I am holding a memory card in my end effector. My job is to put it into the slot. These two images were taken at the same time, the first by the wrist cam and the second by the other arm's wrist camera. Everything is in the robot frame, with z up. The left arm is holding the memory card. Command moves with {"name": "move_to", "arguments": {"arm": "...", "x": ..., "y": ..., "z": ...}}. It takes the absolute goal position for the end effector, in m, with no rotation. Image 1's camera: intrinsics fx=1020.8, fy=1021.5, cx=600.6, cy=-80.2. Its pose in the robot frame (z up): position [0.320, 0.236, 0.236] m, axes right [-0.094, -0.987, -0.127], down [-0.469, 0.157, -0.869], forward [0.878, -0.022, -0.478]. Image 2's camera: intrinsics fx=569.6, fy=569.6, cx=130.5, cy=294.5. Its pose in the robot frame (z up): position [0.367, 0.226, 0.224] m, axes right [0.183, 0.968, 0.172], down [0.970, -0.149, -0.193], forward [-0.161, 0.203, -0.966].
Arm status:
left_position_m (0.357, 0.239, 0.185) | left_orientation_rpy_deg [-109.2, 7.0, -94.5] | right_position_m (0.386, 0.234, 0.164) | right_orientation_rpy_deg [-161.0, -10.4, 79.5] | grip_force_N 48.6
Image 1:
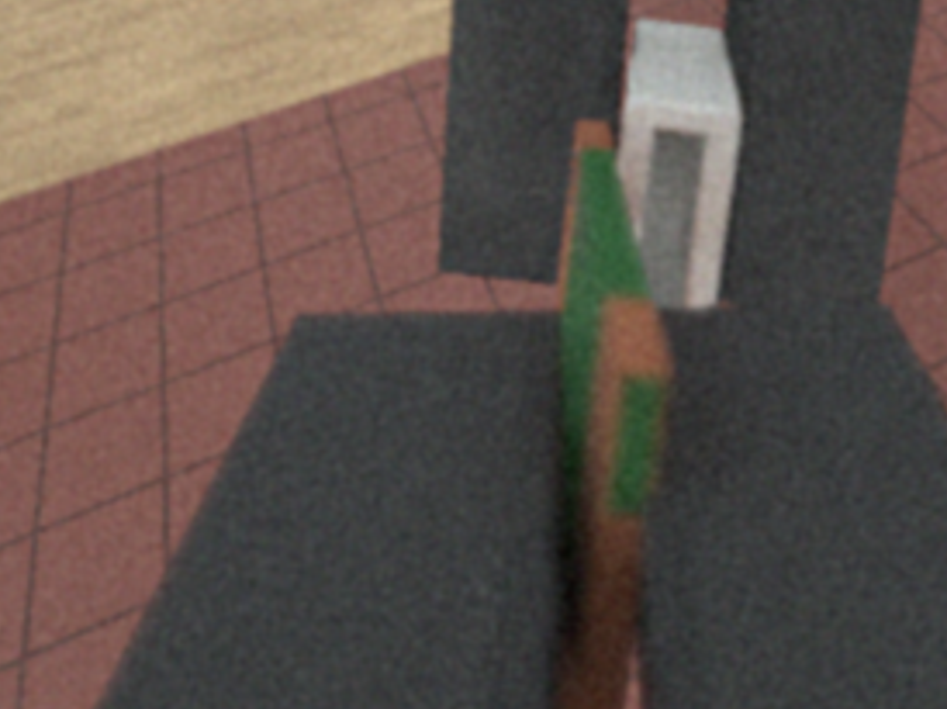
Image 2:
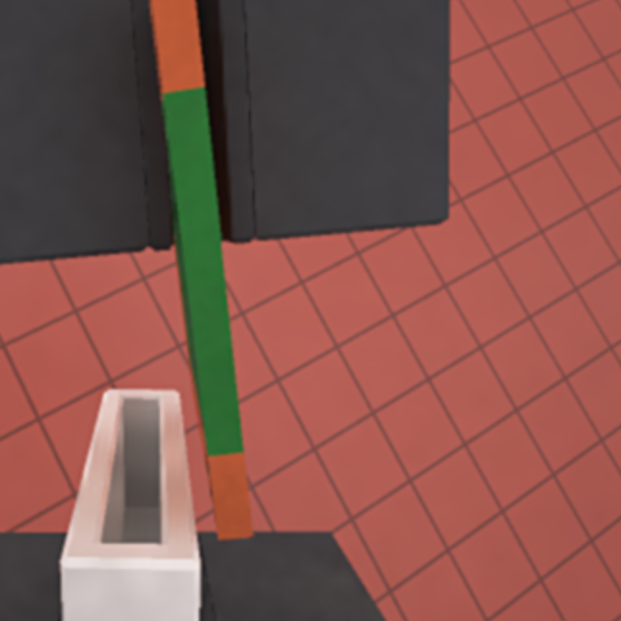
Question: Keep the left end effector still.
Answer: {"name": "move_to", "arguments": {"arm": "left", "x": 0.357, "y": 0.239, "z": 0.185}}

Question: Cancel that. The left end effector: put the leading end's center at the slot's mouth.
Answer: {"name": "move_to", "arguments": {"arm": "left", "x": 0.356, "y": 0.233, "z": 0.182}}
